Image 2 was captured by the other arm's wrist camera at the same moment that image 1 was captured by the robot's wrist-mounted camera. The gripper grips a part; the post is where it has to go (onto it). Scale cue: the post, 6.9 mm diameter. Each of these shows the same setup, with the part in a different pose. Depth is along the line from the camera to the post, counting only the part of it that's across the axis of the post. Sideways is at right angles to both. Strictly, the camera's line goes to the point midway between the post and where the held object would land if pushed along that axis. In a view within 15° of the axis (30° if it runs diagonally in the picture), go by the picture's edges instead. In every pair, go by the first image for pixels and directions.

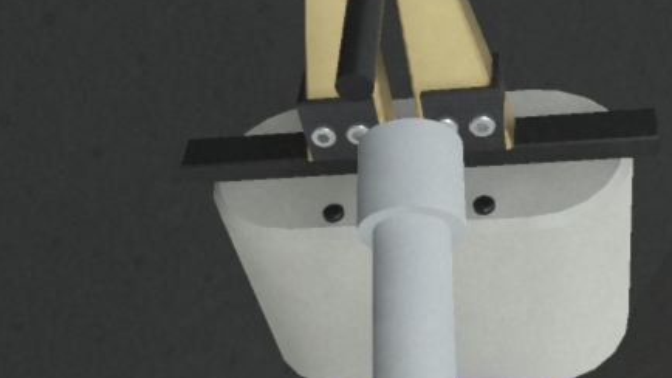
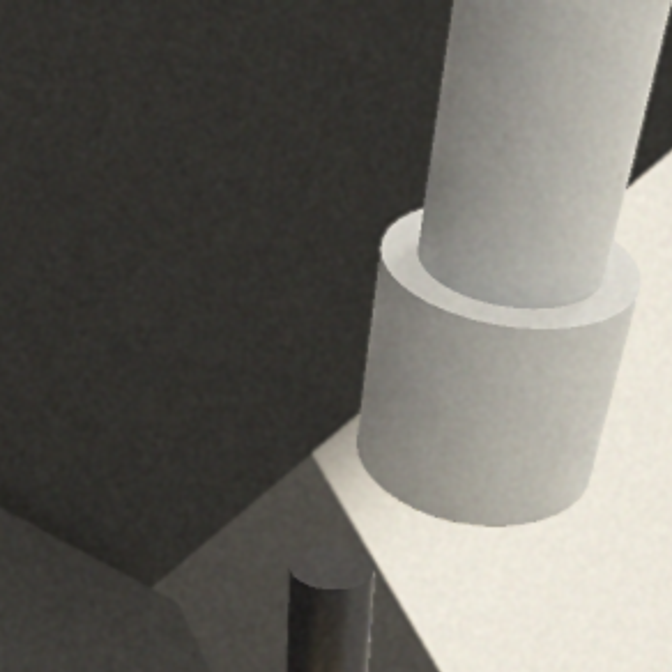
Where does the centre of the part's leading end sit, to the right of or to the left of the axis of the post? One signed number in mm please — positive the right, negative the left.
10.4
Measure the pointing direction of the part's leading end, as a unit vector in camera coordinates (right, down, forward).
[-0.01, -0.93, 0.38]

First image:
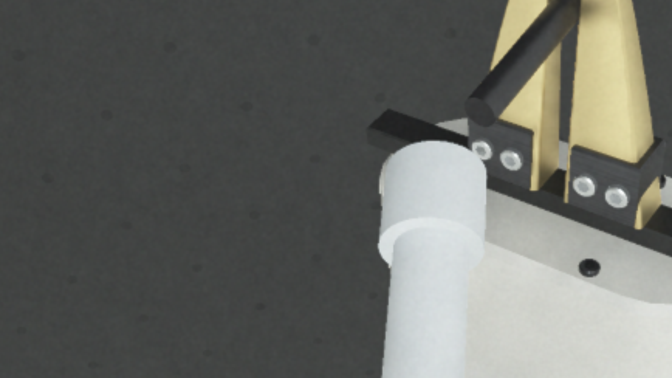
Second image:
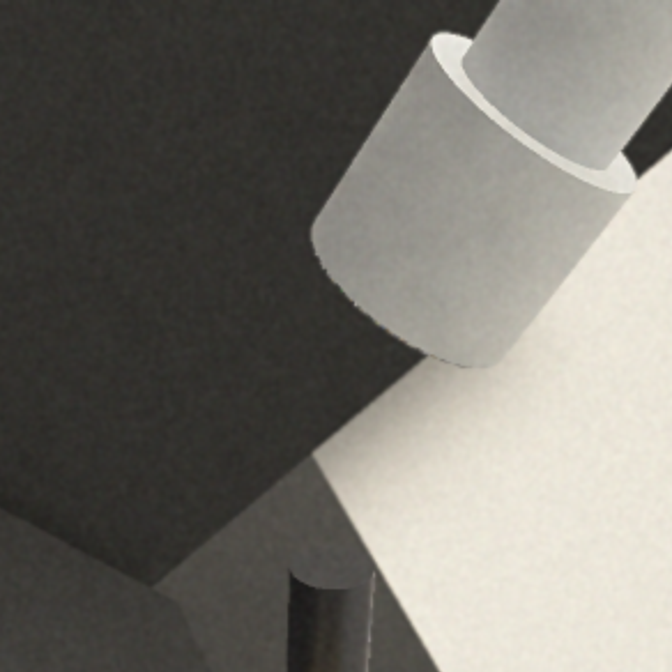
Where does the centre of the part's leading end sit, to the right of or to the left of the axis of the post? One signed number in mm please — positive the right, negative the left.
1.0
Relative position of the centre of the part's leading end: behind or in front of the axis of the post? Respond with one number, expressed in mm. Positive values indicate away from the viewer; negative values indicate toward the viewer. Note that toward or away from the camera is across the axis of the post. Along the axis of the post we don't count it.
-7.1
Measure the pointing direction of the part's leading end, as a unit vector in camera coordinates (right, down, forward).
[0.07, -0.86, 0.50]

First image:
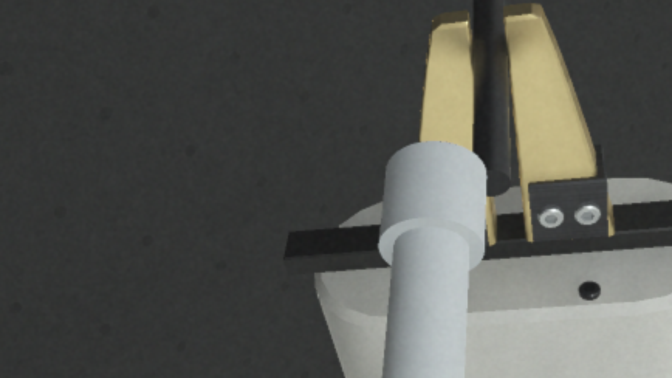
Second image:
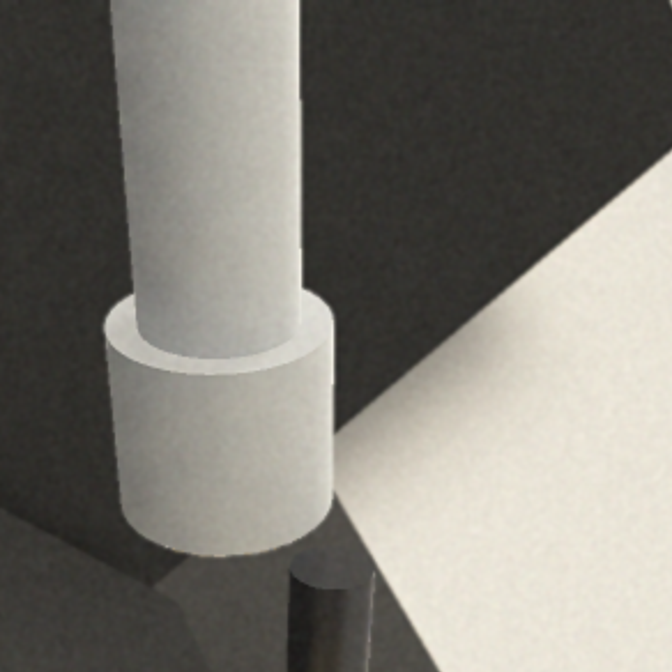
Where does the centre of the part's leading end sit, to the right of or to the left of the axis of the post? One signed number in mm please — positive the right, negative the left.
-9.8
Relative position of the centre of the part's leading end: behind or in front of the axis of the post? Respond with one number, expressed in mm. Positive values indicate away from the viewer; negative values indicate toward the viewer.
-5.0
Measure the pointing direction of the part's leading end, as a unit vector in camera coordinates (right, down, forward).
[0.07, -0.86, 0.50]

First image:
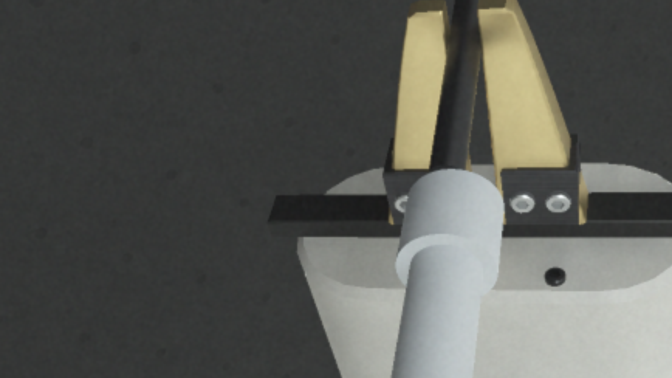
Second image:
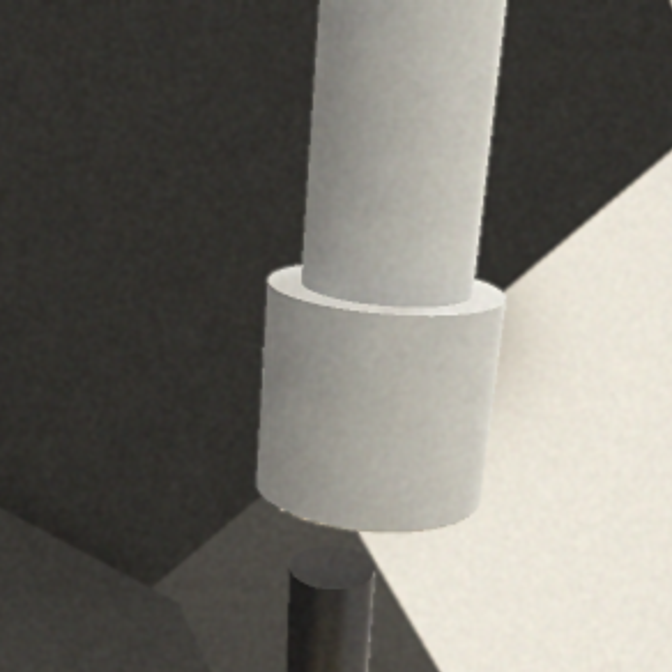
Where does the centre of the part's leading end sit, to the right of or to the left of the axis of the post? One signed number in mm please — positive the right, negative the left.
2.4
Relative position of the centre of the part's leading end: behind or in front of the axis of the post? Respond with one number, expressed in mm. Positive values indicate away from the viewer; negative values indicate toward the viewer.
-0.9
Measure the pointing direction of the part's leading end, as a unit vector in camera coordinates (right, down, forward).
[0.13, -0.77, 0.62]

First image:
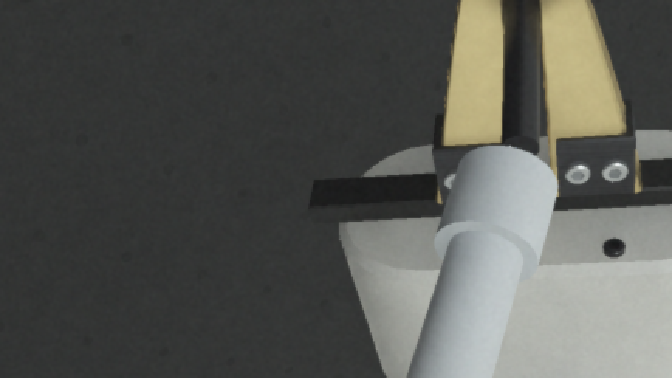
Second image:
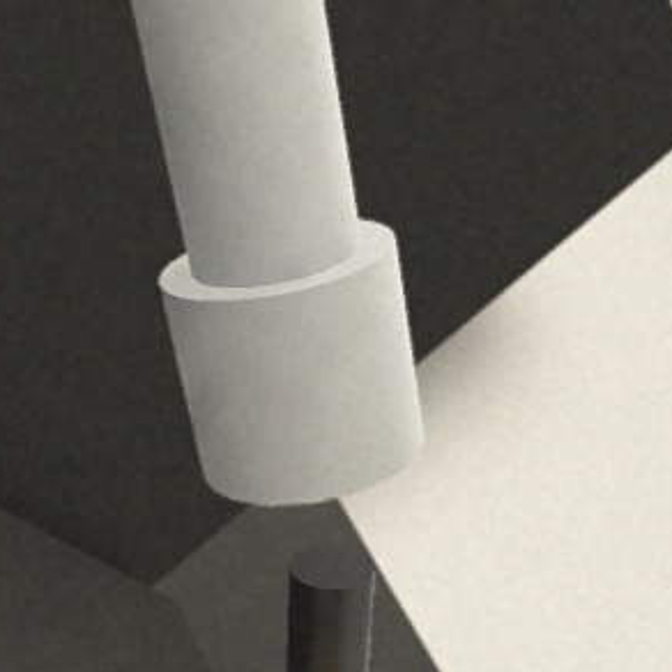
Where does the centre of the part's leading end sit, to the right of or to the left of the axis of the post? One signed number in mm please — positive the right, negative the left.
-2.1
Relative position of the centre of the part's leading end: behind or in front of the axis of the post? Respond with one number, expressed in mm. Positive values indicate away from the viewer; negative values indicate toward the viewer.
-2.4
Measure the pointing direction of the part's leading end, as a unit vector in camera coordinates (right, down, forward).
[0.28, -0.84, 0.47]

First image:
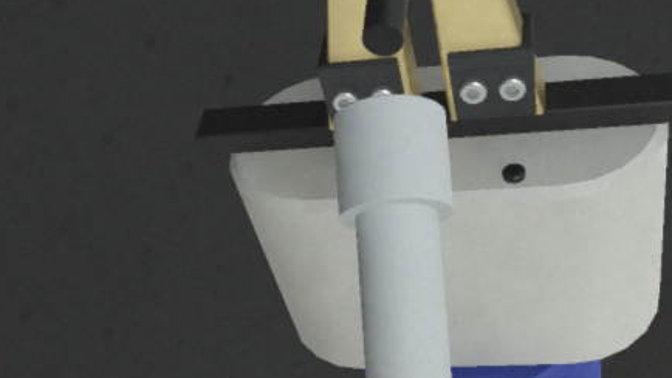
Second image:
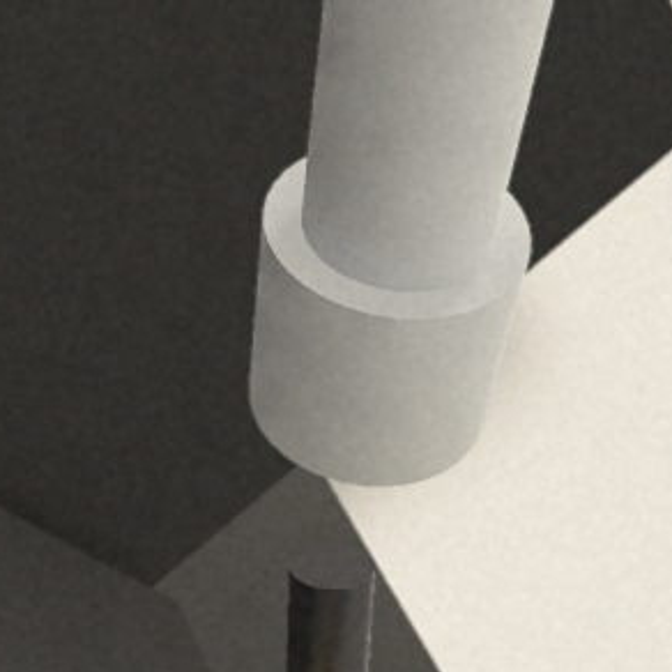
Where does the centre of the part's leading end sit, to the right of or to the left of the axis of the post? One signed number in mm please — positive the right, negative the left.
2.3
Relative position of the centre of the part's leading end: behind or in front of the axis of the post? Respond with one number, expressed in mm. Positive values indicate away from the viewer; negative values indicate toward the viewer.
0.8
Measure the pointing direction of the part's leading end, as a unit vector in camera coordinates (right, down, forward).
[-0.07, -0.98, 0.18]
